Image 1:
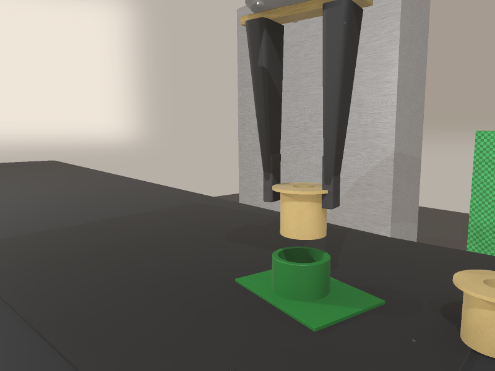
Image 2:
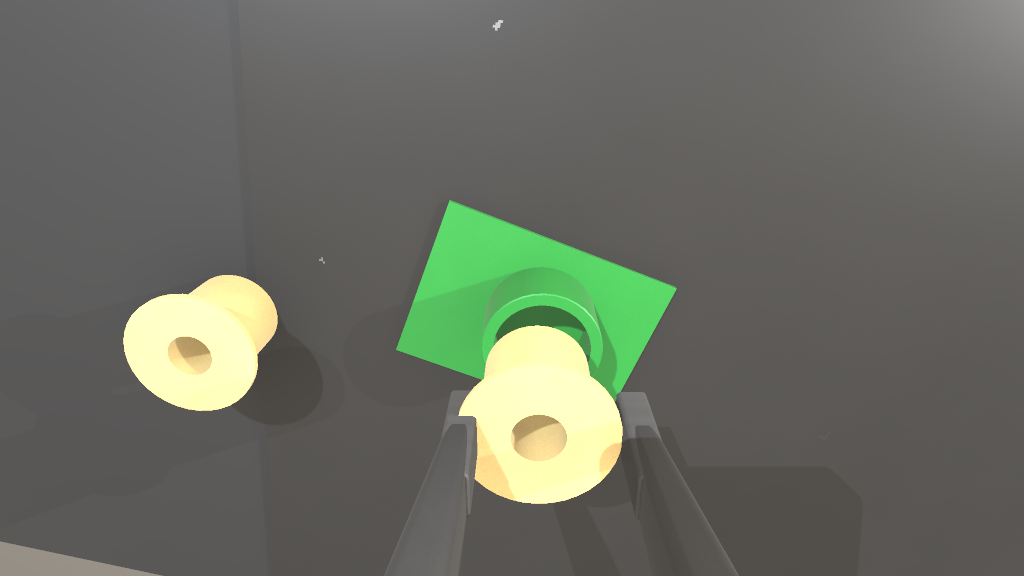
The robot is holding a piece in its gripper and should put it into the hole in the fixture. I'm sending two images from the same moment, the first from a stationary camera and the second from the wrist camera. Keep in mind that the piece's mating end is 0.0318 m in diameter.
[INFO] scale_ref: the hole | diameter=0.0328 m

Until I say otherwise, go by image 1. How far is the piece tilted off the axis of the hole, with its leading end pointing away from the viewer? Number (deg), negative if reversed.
0

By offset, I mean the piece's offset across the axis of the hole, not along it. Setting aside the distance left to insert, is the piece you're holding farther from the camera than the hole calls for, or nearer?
Nearer

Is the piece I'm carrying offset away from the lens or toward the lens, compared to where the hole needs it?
It's offset toward the lens.
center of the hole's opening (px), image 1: [301, 255]
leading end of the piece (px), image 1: [303, 233]
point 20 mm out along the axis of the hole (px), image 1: [301, 227]
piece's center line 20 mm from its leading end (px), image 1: [303, 205]
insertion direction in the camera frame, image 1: [0.01, 0.99, 0.14]
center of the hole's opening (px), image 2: [541, 350]
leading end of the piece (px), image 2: [536, 371]
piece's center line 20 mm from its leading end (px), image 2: [537, 409]
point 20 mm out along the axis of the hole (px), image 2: [543, 381]
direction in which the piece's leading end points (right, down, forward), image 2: [0.02, -0.39, 0.92]
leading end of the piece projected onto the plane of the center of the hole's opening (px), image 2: [535, 346]
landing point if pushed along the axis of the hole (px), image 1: [302, 256]
